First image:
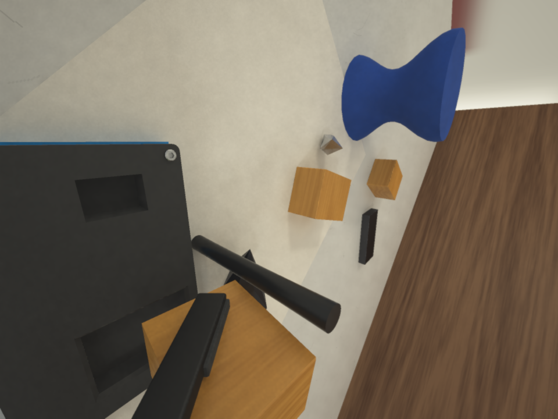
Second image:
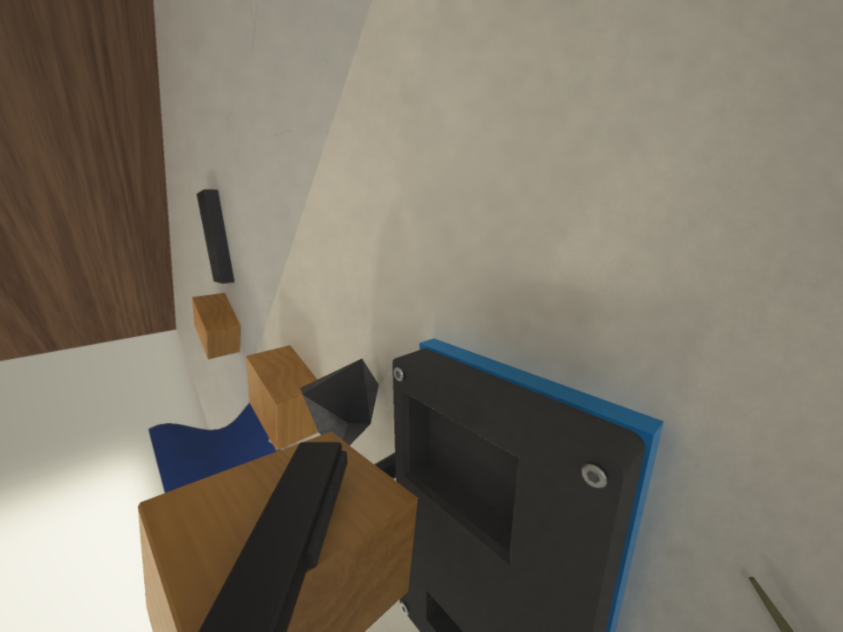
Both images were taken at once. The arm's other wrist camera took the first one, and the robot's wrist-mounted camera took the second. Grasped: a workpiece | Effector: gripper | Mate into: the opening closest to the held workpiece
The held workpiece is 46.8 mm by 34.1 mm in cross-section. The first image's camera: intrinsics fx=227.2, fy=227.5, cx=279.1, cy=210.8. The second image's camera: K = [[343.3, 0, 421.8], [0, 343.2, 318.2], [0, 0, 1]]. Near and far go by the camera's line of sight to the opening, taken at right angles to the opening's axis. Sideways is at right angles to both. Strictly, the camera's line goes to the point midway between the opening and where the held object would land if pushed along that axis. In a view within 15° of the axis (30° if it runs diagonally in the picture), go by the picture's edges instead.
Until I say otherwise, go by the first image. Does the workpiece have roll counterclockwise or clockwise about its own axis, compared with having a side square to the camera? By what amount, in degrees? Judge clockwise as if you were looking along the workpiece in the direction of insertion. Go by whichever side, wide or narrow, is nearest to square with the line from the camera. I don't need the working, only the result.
19.0 degrees clockwise
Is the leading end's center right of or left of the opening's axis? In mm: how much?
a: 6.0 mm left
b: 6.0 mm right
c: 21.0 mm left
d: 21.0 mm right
d
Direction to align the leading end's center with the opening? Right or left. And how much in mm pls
21.0 mm left
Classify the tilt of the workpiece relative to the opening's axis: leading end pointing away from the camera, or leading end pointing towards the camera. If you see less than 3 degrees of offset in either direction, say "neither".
Towards
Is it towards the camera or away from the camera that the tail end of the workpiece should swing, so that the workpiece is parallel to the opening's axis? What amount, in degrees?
5.7 degrees towards
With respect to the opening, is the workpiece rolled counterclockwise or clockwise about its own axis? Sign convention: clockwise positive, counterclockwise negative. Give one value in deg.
0.2
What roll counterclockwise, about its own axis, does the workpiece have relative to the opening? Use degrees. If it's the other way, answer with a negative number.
-0.2
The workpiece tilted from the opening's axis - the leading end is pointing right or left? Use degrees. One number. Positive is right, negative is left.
6.3
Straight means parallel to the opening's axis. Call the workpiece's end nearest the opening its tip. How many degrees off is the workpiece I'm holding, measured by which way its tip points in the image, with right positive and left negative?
6.3°
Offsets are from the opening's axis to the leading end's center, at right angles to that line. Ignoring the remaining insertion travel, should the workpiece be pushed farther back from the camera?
Yes.
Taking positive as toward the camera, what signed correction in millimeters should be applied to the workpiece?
-5.9 mm
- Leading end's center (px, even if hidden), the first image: (195, 323)
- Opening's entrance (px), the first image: (146, 338)
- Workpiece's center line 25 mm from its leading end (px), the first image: (220, 359)
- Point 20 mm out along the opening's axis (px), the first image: (161, 360)
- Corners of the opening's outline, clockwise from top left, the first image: (81, 339), (185, 289), (192, 337), (99, 396)
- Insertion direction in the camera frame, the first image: [-0.74, -0.20, 0.64]
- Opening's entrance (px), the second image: (450, 469)
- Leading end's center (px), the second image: (367, 502)
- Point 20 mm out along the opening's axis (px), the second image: (406, 499)
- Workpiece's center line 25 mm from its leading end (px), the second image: (300, 542)
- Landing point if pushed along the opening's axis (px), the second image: (416, 471)
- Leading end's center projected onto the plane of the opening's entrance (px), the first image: (176, 303)
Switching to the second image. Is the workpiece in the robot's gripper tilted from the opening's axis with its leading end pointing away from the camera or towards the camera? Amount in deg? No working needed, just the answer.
8.4 degrees away
